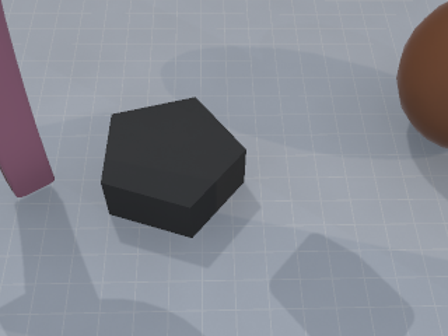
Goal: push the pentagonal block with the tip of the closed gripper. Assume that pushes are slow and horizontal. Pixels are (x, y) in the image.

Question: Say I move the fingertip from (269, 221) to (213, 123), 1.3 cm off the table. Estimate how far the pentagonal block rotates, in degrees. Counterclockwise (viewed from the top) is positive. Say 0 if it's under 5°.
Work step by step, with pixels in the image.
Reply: In the image, it goes mostly up.
The center of mass is at (170, 165). Projected to the push's height, it's at (170, 160).
The push's line passes right of the center of mass.
Pushing up, right of the center of mass, turns it counterclockwise.
Answer: 44
